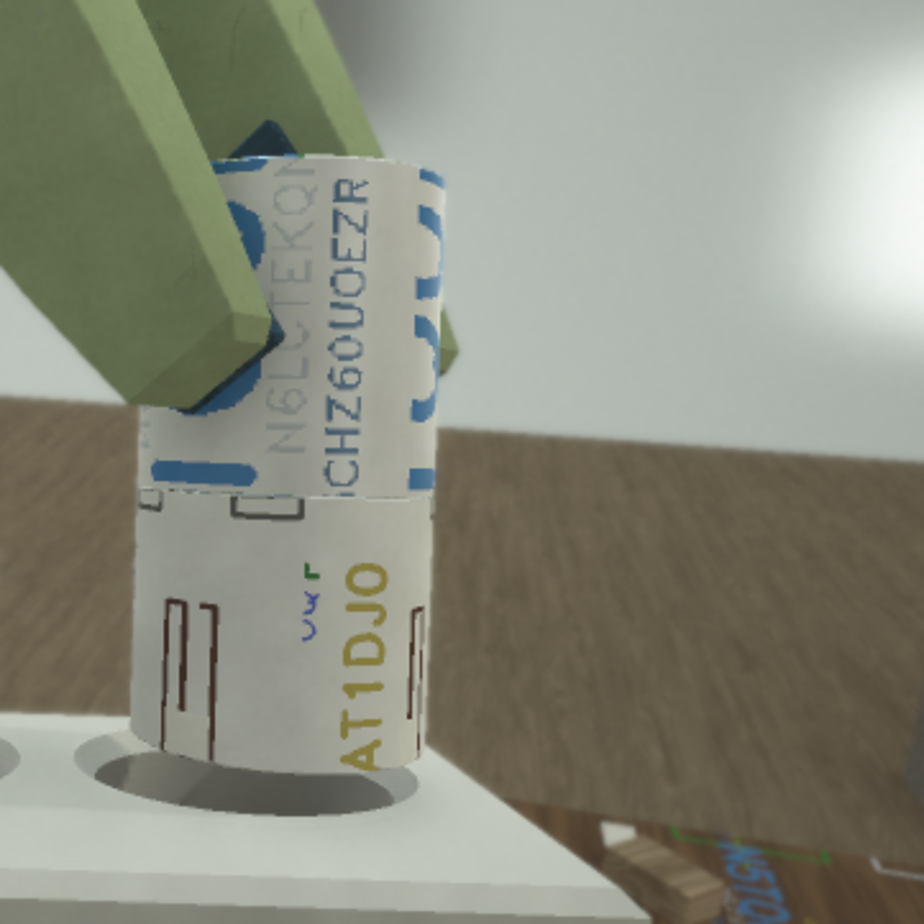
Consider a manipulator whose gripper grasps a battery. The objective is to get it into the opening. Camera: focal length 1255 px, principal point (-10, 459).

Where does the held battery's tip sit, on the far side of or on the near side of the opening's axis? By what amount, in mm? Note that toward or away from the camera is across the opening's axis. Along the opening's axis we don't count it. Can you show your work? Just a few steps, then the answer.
Leading end at (273, 738), opening at (241, 764)
Gap along the axis ≈ 3.6 mm
Pushed straight in, it lands at (271, 777)
Its miss has a component of 10.4 px to the near side
Scale that way ≈ 2.79 px/mm
Offset = 10.4 / 2.79 = 3.7 mm
Answer: 3.7 mm to the near side
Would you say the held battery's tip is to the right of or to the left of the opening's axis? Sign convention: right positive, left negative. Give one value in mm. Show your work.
Leading end at (273, 738), opening at (241, 764)
Gap along the axis ≈ 3.6 mm
Pushed straight in, it lands at (271, 777)
Its miss has a component of 30.9 px right
Scale that way ≈ 11.09 px/mm
Offset = 30.9 / 11.09 = 2.8 mm
Answer: 2.8
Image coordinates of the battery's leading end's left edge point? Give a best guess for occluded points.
(130, 726)
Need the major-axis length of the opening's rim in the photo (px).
301
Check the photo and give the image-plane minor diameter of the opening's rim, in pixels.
75
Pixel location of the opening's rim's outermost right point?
(394, 777)
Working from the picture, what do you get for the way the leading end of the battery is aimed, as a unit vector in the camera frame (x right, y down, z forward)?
[-0.03, 1.00, 0.02]
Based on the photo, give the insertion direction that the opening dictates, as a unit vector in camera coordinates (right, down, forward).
[-0.03, 1.00, 0.02]
